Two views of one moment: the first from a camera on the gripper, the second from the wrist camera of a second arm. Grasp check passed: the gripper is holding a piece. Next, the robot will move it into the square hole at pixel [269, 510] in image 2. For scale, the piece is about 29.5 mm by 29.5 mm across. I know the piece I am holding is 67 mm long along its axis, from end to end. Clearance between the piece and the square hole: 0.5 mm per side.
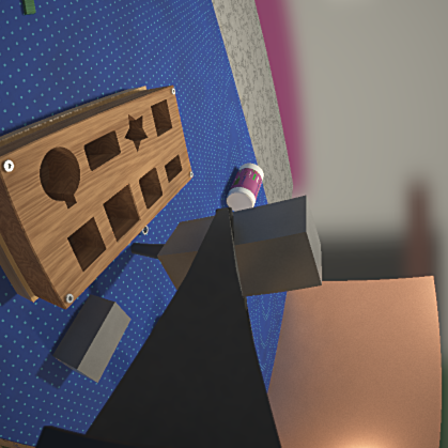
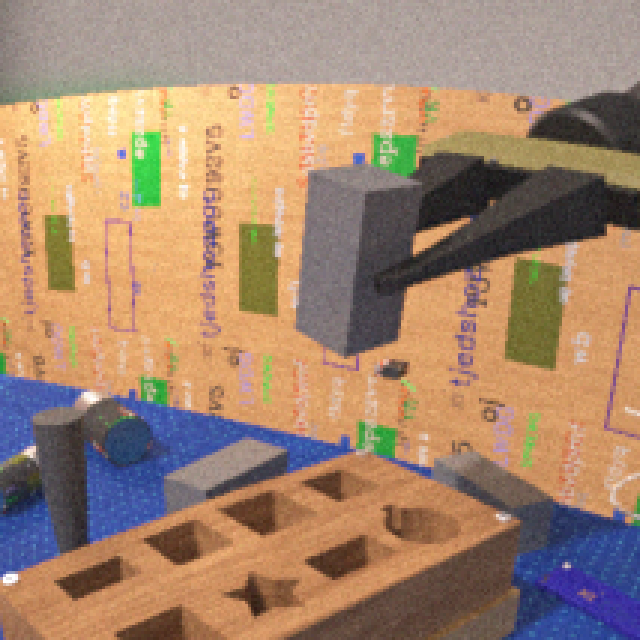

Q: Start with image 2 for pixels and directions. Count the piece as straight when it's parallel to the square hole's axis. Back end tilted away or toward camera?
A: toward

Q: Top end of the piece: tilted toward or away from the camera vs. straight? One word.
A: toward

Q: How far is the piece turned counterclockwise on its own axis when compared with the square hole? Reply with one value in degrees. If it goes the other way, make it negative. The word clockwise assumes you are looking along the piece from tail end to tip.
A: 0

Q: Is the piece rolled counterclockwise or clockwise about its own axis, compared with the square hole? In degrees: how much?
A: 0°

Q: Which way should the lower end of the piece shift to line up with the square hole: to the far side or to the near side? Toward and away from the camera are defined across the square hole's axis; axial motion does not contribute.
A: Near side

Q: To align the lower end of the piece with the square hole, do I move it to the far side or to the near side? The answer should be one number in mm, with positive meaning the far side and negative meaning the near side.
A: -27

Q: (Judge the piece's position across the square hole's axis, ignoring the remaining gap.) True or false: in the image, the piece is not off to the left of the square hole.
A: True

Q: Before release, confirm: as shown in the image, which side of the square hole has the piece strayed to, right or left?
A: Right

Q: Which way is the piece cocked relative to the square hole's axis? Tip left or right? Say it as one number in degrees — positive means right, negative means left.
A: -3

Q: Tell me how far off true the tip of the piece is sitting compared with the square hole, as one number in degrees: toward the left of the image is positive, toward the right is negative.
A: 3°
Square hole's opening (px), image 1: (123, 212)
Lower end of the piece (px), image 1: (181, 260)
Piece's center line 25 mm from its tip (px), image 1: (226, 255)
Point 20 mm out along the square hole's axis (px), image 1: (145, 214)
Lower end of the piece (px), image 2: (346, 335)
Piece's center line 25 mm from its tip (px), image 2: (353, 279)
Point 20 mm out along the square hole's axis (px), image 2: (269, 466)
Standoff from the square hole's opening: 67 mm
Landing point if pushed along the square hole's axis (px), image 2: (339, 483)
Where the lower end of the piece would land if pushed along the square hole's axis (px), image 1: (88, 245)
